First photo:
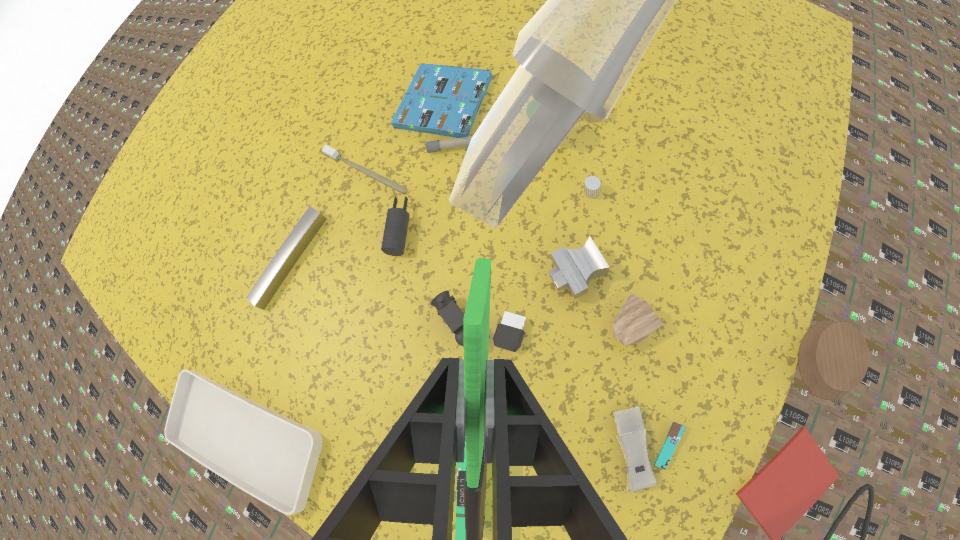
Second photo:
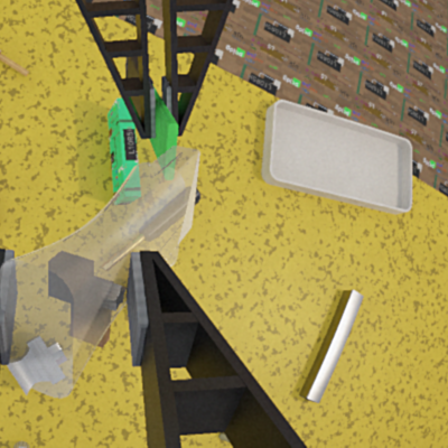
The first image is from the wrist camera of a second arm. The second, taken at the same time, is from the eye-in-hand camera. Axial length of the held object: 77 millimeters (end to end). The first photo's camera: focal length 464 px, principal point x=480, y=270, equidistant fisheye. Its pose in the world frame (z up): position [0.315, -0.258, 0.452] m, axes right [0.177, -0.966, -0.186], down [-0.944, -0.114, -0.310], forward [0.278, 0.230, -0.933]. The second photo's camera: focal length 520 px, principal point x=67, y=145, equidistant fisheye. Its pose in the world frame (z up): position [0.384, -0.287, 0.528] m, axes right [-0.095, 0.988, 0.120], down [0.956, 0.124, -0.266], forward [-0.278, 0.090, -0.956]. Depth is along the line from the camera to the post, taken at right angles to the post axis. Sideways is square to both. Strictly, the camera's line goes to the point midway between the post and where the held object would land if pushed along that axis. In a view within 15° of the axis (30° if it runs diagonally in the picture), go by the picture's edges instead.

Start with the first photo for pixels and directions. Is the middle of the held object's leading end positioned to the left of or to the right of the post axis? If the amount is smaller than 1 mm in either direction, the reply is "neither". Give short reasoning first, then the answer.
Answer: Leading end at x=481, y=178, post at x=478, y=288
Gap along the axis ≈ 21.7 mm
Pushed straight on, it lands at x=480, y=279
Its miss has a component of 1.7 px right
Scale that way ≈ 5.17 px/mm
Offset = 1.7 / 5.17 = 0.3 mm
Final answer: neither
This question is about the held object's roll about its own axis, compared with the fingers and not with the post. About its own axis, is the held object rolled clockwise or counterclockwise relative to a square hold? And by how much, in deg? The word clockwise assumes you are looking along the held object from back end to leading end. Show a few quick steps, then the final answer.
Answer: Across its leading end, its midline runs from x=460, y=166 to x=502, y=190
Square in the fingers, that would run from x=460, y=166 to x=502, y=190
So it's rolled about 0°
Final answer: 0°
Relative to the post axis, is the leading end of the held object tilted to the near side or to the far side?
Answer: Far side
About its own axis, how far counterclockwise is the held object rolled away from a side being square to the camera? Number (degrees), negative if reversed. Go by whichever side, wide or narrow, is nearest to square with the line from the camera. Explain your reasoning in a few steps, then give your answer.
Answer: Across its leading end, its midline runs from x=460, y=166 to x=502, y=190
Square to the camera, that would run from x=461, y=165 to x=502, y=192
So it's rolled about 9° counterclockwise
Final answer: 9
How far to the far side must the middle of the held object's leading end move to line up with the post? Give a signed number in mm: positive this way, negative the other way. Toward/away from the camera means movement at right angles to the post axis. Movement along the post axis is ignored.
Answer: -2.9
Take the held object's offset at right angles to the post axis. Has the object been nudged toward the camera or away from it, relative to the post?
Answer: Away from it
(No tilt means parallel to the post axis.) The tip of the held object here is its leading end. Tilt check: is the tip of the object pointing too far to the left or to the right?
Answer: left
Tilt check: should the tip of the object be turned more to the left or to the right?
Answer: right
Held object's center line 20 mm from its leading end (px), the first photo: x=548, y=83
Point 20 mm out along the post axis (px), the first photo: x=479, y=195
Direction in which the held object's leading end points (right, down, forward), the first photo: [-0.50, 0.64, 0.58]
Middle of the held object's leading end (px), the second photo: x=182, y=187
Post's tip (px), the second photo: x=171, y=152
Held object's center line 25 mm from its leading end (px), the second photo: x=151, y=220
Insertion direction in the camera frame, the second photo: [0.02, -0.34, 0.94]
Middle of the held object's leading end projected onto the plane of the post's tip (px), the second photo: x=170, y=160
